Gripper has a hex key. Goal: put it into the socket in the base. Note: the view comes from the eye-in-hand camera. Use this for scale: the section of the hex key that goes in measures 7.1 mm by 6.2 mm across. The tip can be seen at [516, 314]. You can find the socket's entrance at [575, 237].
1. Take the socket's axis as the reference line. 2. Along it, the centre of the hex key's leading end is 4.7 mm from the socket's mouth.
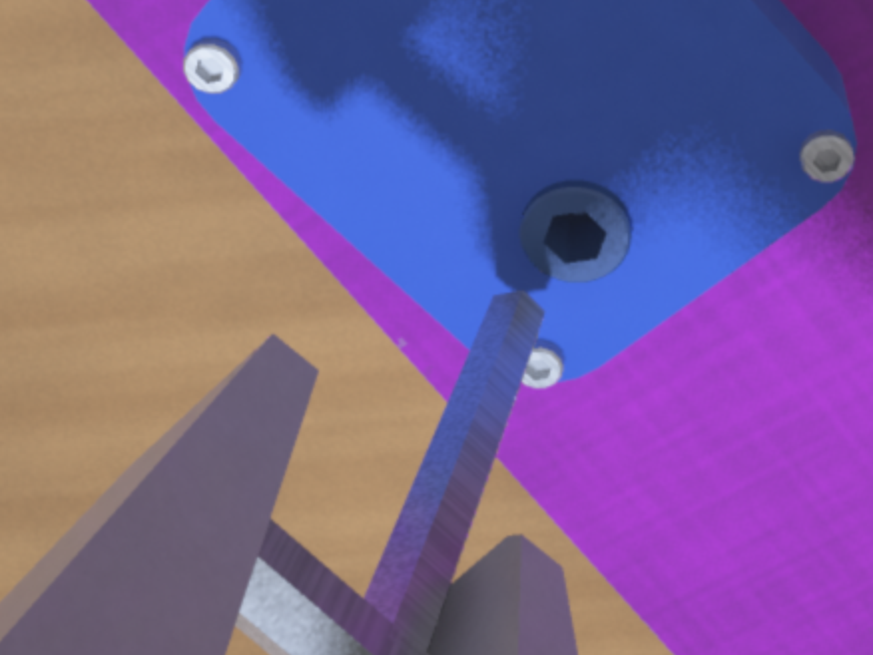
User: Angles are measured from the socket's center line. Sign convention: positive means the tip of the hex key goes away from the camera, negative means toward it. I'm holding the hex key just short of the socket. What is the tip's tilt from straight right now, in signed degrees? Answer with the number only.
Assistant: 3
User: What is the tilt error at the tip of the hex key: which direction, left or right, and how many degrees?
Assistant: Right, 5°
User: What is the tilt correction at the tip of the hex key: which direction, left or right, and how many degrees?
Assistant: Left, 5°
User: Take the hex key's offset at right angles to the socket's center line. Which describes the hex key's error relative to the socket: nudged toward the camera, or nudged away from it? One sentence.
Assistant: It's nudged away from the camera.
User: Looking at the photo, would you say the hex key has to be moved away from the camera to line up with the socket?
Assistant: No
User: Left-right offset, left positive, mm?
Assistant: 5 mm
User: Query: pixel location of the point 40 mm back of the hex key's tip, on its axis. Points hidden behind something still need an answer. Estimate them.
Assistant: [419, 565]
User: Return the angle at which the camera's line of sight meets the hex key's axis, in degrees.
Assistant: 34°
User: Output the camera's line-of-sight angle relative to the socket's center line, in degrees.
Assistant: 33°
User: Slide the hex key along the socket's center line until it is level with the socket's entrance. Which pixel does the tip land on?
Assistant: [521, 289]
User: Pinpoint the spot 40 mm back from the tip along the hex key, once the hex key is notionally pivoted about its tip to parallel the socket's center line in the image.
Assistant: [456, 594]
